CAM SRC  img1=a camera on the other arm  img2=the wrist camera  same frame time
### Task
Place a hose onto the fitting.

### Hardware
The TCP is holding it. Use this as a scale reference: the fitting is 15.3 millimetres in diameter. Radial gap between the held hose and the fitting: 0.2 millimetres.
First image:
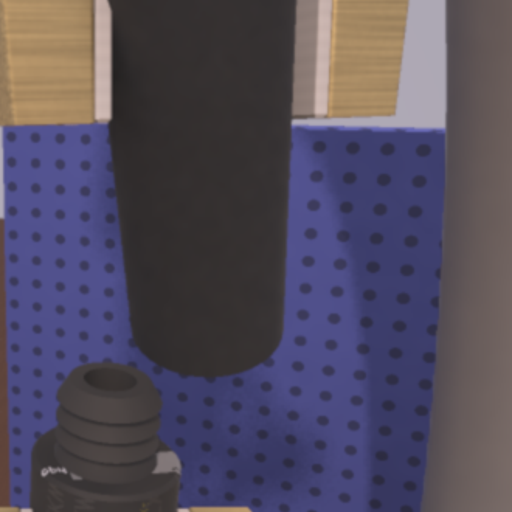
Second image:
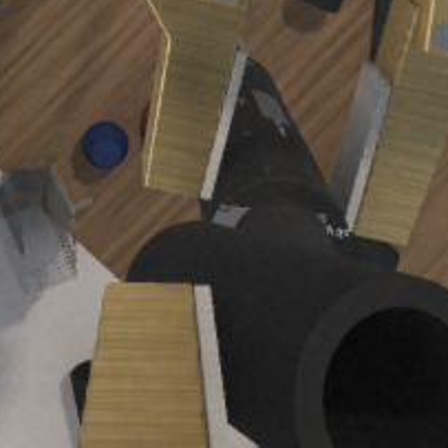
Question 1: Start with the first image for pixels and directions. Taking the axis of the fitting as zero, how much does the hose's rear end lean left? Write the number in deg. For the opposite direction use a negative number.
7
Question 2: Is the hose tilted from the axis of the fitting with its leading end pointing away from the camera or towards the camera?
Away
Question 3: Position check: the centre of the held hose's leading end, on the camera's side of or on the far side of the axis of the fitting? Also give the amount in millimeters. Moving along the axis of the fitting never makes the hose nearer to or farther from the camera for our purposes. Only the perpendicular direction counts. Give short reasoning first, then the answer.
The first image: leading end at (205,325), fitting at (110,379)
The second image: leading end at (195,300), fitting at (291,281)
Let g be the gap along the axis, d the offset away from the first image's camera, and s the offset to the right in the first image
s ≈ 12.7 mm
In the first image it looks 9.0 mm out along the axis: 0.9 g + 0.43 d - 0.03 s = 9.0
In the second image it looks -13.3 mm across the axis (right is positive): -0.75 d - 0.67 s = -13.3
Solving: g = 7.4 mm, d = 6.4 mm
Answer: Far side, 6.4 mm
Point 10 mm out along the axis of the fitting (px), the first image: (114,315)
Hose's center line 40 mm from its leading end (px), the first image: (195,73)
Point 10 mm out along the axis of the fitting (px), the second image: (303,313)
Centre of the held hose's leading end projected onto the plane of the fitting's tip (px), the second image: (192,277)
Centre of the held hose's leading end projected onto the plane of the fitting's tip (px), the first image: (200,371)
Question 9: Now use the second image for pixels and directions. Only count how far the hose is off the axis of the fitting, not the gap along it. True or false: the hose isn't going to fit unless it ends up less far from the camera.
False
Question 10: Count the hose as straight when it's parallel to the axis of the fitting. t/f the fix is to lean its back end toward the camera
false
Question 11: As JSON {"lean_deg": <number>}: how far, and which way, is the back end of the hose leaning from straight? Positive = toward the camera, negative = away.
{"lean_deg": 12}
